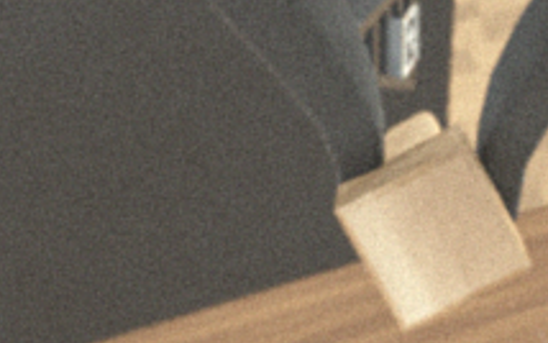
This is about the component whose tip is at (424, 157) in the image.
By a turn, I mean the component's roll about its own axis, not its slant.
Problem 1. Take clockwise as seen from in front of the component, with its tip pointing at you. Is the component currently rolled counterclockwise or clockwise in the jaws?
clockwise
